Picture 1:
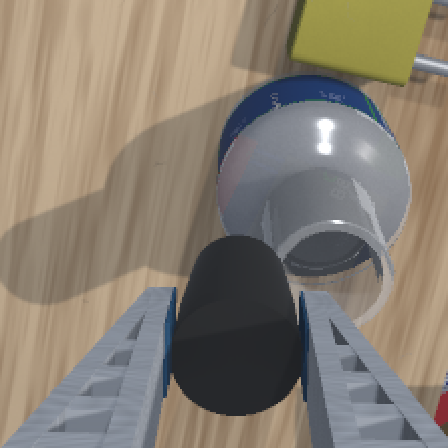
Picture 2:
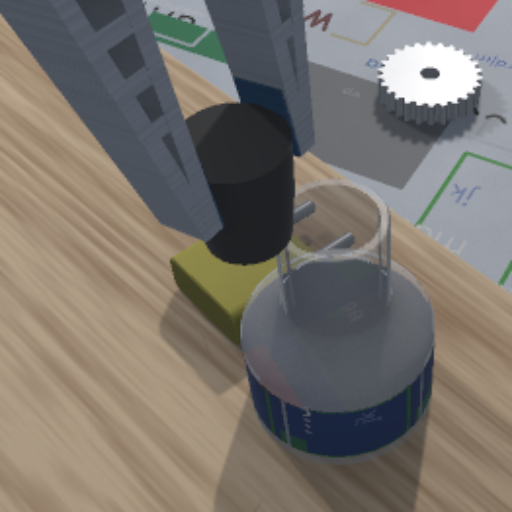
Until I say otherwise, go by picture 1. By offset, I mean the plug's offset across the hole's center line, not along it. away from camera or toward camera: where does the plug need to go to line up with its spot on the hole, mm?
away from camera, 9 mm
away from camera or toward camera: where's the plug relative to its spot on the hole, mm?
toward camera, 9 mm
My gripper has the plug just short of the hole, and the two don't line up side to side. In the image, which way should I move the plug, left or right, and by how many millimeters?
Right, 19 mm
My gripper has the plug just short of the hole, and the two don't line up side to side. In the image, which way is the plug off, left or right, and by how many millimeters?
Left, 19 mm
